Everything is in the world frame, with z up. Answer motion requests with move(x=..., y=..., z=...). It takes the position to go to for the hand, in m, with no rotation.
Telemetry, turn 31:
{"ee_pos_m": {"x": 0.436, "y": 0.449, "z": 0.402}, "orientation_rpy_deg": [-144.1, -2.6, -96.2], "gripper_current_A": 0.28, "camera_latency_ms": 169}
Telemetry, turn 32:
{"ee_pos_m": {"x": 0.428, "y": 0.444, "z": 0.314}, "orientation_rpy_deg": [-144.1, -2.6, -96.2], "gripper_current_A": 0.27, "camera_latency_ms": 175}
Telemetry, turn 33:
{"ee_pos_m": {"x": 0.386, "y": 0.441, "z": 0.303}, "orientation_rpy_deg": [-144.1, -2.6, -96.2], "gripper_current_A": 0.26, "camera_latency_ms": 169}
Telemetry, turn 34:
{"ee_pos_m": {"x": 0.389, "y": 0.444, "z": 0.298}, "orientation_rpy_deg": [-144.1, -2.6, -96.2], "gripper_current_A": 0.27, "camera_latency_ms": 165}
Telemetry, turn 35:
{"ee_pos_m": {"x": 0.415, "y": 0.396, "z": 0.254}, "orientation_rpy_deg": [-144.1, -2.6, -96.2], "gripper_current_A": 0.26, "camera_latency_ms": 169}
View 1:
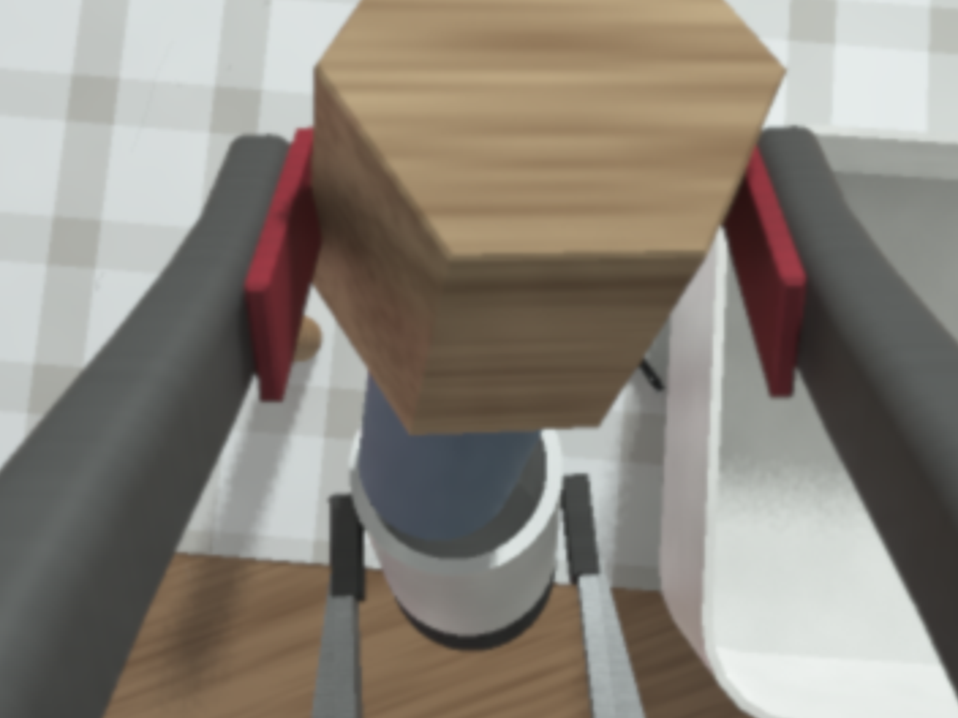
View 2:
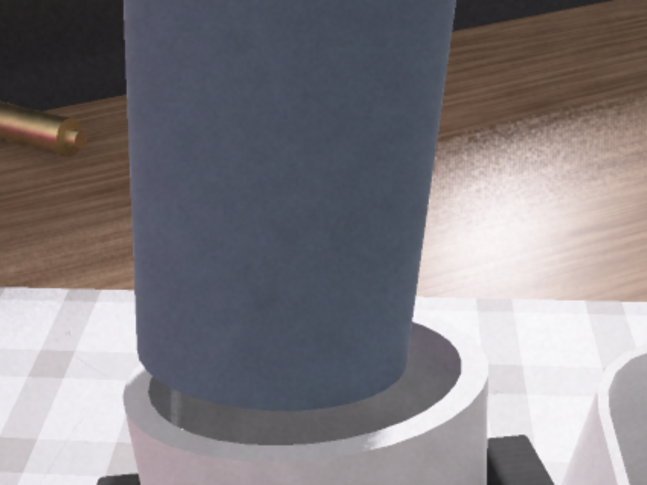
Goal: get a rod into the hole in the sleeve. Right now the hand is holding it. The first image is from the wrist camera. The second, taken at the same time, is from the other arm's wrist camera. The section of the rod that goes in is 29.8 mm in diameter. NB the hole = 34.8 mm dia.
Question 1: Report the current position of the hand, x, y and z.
{"x": 0.415, "y": 0.396, "z": 0.254}

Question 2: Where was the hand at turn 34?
{"x": 0.389, "y": 0.444, "z": 0.298}

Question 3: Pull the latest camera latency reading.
169 ms
